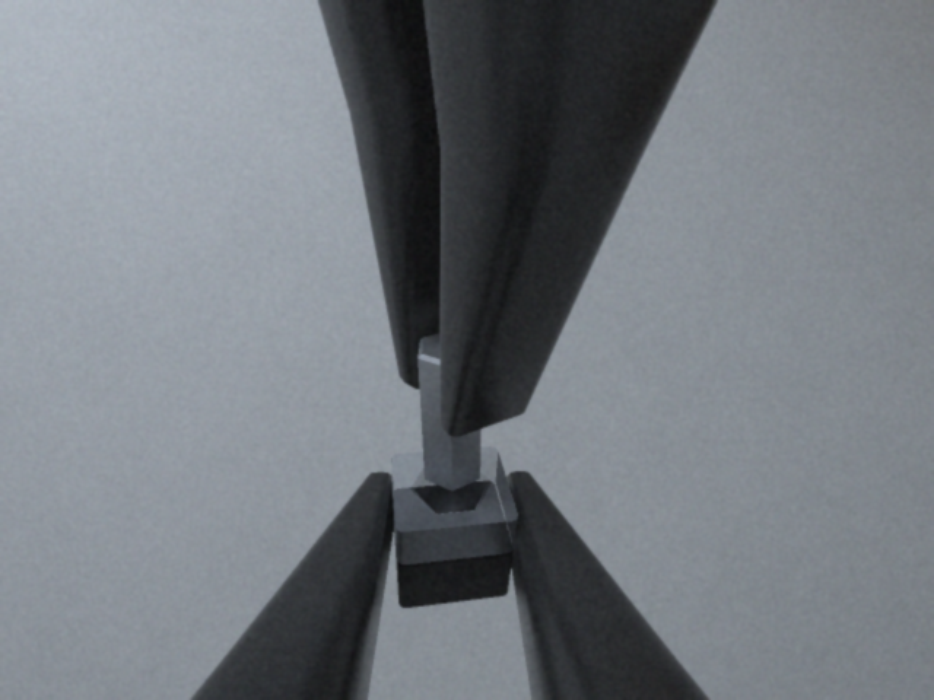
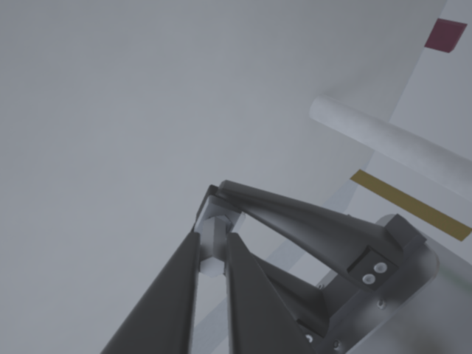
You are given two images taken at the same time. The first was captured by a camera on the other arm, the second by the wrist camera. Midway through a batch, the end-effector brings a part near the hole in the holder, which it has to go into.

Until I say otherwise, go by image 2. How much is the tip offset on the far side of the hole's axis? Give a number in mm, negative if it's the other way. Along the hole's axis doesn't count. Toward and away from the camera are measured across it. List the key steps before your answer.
Image 2: tip at (214, 225), hole at (219, 227)
Image 1: tip at (452, 470), hole at (451, 485)
Let g be the gap along the axis, d the offset away from image 2's camera, and s the offset to the right in image 2
s ≈ -2.4 mm
In image 2 it looks -0.8 mm out along the axis: 0.55 g + 0.84 d + 0.01 s = -0.8
In image 1 it looks 3.0 mm out along the axis: 0.7 g - 0.38 d - 0.6 s = 3.0
Solving: g = 1.3 mm, d = -1.8 mm
Final answer: -1.8
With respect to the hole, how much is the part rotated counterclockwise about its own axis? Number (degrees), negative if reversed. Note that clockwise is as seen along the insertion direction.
21
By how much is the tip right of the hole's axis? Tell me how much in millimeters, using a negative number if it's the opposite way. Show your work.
Tip at (214, 225), hole at (219, 227)
Gap along the axis ≈ 1.3 mm
Pushed straight in, it lands at (214, 224)
Its miss has a component of 4.6 px left
Scale that way ≈ 1.94 px/mm
Offset = 4.6 / 1.94 = 2.4 mm
Final answer: -2.4
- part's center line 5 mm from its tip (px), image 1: (452, 451)
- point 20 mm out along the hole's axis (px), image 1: (454, 405)
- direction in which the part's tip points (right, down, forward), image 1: [0.00, 0.86, 0.52]
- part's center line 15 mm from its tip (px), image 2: (213, 244)
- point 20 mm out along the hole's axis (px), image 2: (219, 252)
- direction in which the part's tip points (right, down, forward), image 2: [-0.04, -0.42, 0.91]
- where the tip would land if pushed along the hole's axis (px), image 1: (452, 474)
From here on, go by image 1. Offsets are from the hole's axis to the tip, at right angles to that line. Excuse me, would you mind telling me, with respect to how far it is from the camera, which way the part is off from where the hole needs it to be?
Too far from the camera
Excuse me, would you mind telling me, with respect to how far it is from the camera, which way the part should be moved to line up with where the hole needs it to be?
Nearer the camera
